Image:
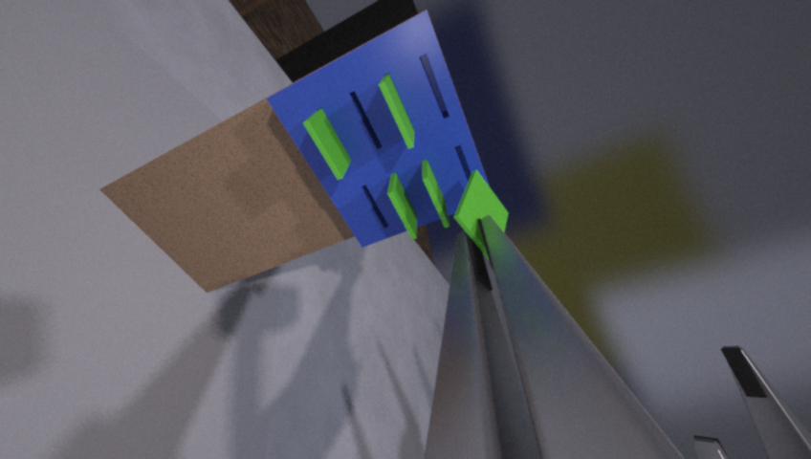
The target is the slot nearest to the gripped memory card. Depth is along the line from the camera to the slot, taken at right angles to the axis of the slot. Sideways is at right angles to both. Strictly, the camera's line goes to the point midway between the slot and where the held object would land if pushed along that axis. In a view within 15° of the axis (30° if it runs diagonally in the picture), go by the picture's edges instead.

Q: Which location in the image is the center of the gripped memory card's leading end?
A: (490, 192)

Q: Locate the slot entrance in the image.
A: (466, 171)

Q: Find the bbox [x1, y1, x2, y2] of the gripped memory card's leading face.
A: [472, 169, 508, 214]

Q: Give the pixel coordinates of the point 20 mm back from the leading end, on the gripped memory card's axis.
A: (482, 220)

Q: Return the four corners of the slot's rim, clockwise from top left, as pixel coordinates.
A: (454, 147), (460, 145), (478, 193), (473, 195)

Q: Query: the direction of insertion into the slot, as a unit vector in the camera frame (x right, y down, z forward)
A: [0.04, -0.53, 0.84]

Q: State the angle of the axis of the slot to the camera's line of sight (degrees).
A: 24

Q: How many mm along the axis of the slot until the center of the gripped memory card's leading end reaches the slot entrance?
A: 11 mm

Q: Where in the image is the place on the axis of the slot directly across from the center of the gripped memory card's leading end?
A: (470, 181)

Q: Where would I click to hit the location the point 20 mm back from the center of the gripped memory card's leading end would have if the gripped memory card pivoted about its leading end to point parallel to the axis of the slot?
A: (500, 216)

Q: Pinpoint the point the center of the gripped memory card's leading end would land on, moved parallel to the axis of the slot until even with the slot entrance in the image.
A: (486, 181)

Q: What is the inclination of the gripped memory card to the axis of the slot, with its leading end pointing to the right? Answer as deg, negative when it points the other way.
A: 20

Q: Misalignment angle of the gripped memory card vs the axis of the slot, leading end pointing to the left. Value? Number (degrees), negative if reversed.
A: -20

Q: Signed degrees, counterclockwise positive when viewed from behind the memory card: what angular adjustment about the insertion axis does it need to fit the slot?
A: -16

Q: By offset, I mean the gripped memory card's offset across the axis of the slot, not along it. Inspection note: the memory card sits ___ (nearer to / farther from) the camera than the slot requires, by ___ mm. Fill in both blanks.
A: Farther from, 8 mm

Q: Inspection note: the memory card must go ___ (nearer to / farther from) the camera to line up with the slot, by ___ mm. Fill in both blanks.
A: Nearer to, 8 mm

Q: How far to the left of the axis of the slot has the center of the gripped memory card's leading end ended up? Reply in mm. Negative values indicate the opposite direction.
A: -6

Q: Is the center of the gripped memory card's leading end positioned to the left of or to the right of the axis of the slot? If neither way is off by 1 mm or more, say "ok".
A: Right
